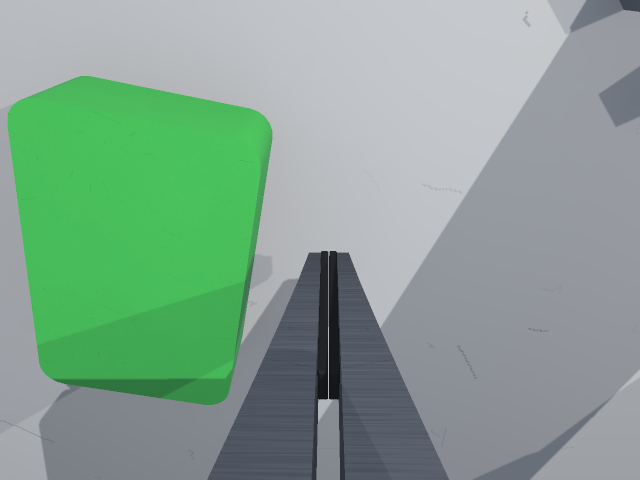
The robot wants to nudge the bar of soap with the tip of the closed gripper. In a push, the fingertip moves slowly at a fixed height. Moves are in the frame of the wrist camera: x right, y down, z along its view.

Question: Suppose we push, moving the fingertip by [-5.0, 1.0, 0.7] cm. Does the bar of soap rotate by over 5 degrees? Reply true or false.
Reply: true
